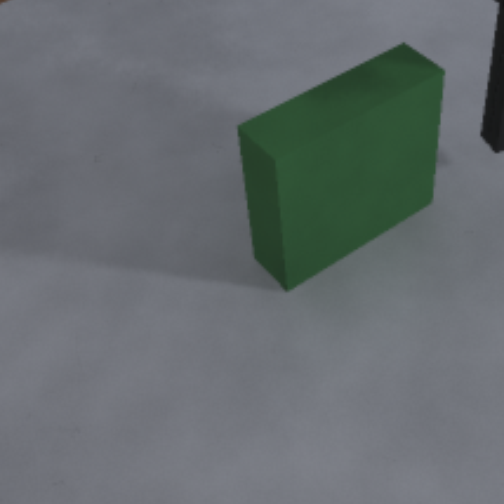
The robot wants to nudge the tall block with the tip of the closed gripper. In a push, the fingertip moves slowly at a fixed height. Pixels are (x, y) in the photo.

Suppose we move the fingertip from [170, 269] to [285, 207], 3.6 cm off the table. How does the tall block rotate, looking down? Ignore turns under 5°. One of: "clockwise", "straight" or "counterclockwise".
straight
